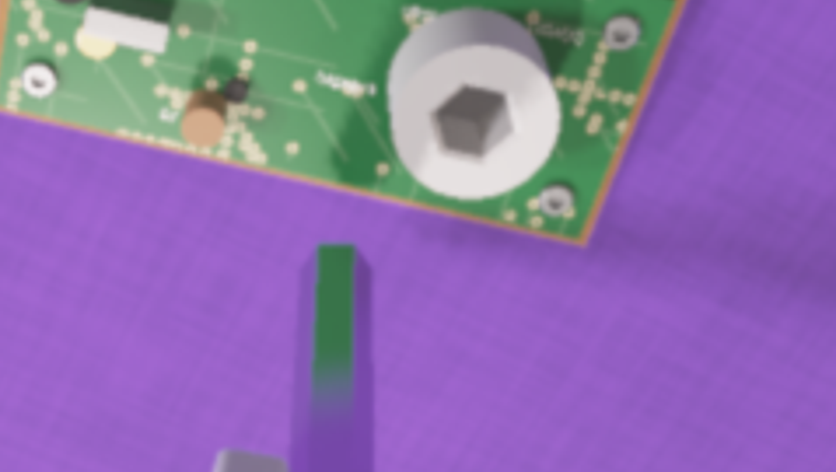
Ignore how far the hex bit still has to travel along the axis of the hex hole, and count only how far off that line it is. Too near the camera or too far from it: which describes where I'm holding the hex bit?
Too far from it.
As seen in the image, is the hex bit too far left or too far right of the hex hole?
Too far left
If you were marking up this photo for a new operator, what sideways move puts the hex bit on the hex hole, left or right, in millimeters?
Right, 19 mm
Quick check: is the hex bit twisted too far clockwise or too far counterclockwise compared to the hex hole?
counterclockwise
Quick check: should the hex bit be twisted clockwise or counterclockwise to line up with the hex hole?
clockwise
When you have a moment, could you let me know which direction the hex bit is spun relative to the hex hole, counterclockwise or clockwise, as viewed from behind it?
Counterclockwise
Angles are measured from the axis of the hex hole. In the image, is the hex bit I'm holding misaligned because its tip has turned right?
Yes
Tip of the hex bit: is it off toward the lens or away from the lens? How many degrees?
Toward the lens, 4°
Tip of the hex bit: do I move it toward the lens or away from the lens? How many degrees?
Away from the lens, 4°
